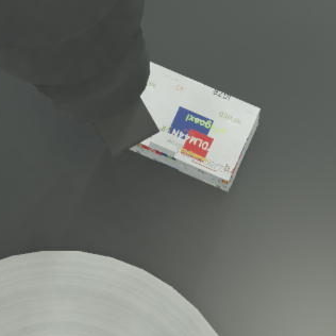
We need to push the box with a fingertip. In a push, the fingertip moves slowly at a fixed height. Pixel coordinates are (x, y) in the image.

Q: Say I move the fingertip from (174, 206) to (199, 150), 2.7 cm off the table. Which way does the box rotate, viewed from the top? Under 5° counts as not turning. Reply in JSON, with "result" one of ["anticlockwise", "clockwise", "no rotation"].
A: {"result": "anticlockwise"}
